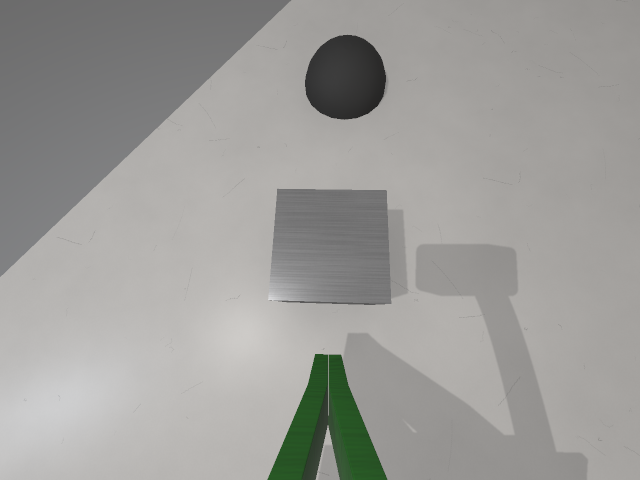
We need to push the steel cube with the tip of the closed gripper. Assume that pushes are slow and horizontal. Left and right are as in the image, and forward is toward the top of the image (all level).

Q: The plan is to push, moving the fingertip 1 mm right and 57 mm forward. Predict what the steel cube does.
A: It slides along with almost no turn.

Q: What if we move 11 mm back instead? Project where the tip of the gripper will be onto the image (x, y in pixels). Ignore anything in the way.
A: (328, 400)

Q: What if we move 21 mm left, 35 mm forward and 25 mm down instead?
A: (292, 300)
